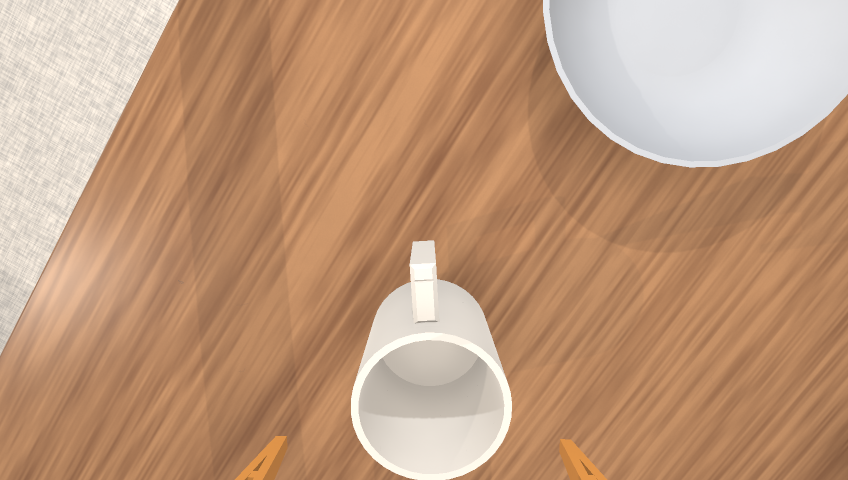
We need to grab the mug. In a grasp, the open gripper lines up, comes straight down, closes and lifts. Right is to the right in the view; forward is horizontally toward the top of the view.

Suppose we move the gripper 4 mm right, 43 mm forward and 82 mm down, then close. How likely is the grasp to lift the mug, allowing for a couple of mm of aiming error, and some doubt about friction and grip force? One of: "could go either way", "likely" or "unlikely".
likely

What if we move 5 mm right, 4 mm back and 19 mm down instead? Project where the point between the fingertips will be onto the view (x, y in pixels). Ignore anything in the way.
(437, 423)

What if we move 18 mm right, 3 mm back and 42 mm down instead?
(466, 391)

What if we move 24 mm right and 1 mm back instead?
(494, 447)

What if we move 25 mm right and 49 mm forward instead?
(499, 307)
